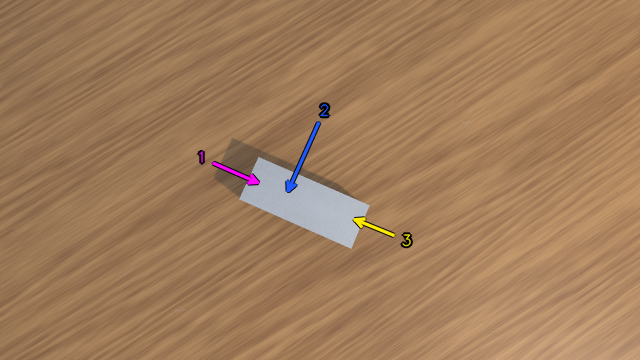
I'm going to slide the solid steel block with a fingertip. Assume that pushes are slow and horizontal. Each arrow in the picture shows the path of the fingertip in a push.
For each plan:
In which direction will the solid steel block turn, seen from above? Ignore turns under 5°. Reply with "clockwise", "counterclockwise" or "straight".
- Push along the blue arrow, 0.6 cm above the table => counterclockwise
